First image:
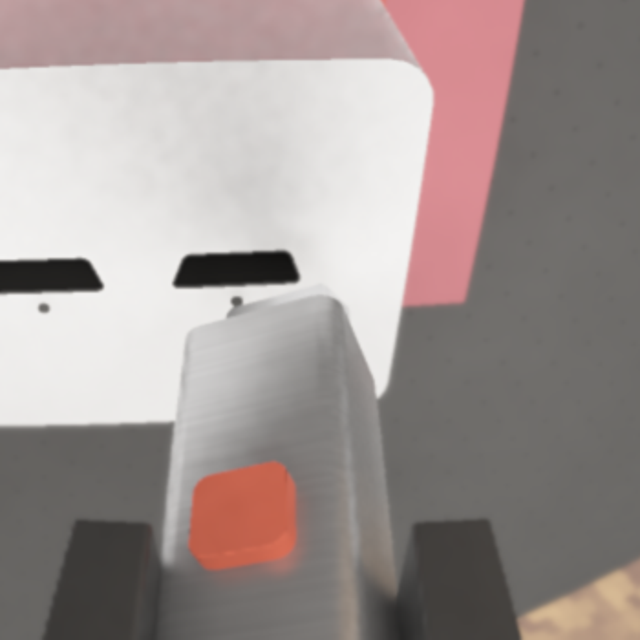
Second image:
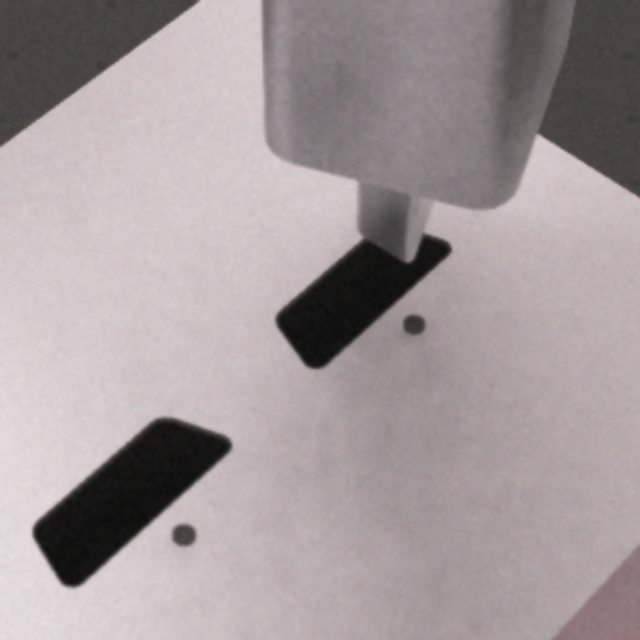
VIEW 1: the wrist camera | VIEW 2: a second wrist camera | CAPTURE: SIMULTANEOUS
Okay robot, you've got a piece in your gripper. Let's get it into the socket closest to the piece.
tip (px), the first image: [281, 309]
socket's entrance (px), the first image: [237, 269]
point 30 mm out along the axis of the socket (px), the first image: [255, 417]
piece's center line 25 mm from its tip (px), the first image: [282, 443]
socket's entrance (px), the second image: [358, 288]
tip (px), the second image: [410, 175]
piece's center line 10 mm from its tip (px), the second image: [417, 95]
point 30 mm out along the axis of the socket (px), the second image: [399, 23]
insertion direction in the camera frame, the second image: [-0.07, 0.52, 0.85]
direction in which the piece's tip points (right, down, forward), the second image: [0.00, 0.44, 0.90]
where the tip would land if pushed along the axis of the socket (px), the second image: [397, 252]
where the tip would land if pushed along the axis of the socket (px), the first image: [274, 267]
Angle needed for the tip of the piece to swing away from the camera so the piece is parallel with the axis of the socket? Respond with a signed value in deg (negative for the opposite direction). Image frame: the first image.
-0.7
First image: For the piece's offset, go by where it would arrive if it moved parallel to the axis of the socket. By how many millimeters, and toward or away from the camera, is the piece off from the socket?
0.6 mm away from the camera.
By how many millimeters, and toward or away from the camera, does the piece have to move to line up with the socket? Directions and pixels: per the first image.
0.6 mm toward the camera.
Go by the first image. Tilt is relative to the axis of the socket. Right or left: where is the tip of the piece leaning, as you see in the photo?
right
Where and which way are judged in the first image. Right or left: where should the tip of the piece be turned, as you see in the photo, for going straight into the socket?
left
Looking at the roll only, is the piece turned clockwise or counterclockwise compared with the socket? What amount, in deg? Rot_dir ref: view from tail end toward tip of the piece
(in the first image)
22.2° counterclockwise
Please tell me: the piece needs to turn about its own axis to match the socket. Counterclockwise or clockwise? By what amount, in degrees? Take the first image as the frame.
22.2° clockwise
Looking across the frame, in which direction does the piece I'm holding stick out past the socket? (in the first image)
To the right.
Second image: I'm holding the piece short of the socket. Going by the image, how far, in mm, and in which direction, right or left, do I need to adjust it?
2.9 mm, left
